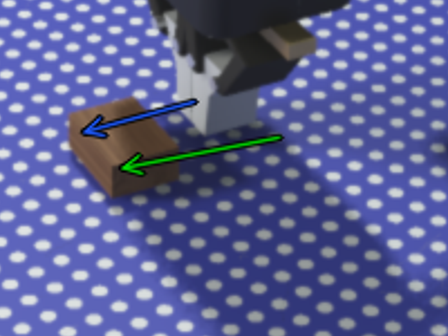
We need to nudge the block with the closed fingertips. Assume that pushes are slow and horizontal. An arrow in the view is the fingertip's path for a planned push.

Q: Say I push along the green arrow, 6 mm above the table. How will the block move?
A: It slides, and turns clockwise by about 35° (seen from above).

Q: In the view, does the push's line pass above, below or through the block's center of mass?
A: Below it

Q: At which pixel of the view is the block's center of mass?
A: [123, 146]

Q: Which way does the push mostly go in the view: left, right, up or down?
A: left
